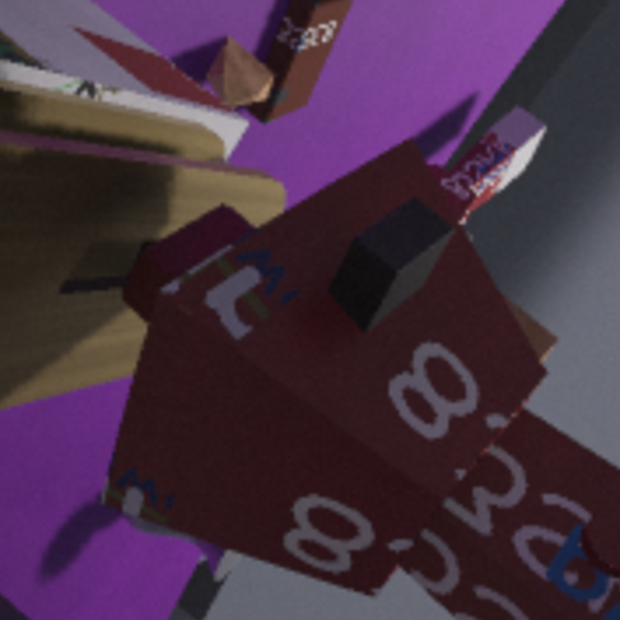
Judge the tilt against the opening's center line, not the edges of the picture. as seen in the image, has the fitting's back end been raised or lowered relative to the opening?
it's been lowered.
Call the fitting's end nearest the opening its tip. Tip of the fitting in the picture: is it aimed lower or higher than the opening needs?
higher
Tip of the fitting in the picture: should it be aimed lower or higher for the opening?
lower
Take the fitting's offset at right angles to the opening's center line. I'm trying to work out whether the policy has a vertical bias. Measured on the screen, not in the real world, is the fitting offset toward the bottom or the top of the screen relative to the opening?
Top
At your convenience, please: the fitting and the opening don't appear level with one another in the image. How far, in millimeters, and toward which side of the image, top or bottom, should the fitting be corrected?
Toward the bottom, 5.7 mm
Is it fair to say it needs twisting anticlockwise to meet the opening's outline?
No
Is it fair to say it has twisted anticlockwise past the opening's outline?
Yes
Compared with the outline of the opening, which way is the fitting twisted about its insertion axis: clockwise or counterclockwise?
It's twisted counterclockwise.
